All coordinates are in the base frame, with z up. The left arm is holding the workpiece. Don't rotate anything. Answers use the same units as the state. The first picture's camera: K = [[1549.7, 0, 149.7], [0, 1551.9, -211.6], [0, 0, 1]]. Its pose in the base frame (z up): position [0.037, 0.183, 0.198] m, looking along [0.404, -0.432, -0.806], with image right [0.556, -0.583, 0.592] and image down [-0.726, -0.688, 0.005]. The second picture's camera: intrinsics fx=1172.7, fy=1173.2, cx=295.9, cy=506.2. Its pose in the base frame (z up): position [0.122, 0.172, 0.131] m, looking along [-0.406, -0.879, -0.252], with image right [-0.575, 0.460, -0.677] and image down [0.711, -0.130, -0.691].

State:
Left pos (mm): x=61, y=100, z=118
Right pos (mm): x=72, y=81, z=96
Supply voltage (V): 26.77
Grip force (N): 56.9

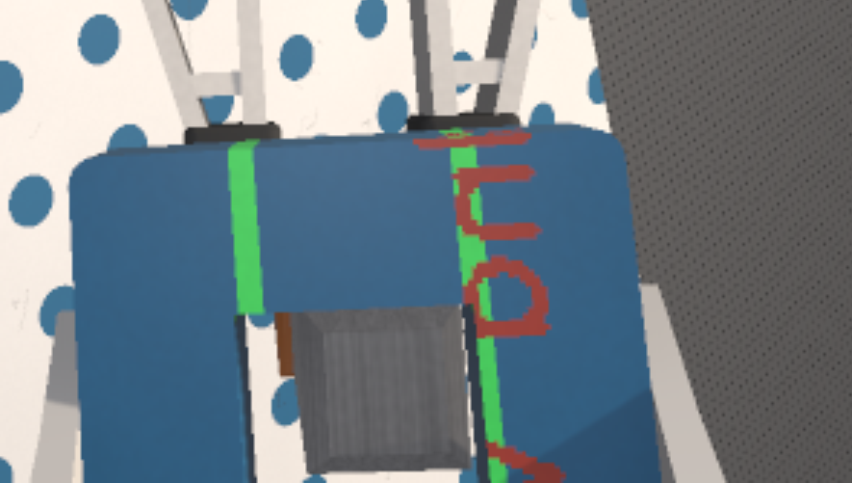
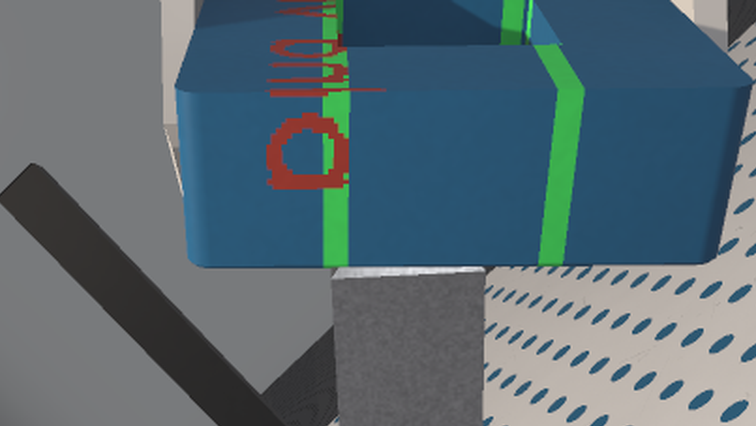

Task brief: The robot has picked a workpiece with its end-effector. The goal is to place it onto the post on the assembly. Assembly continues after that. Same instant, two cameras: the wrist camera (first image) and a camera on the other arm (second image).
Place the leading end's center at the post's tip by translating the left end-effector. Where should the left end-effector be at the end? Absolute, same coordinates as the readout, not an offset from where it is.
x=63, y=96, z=116

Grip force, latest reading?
56.9 N

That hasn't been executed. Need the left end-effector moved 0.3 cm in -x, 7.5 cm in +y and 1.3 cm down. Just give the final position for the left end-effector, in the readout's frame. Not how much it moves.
x=58, y=175, z=105
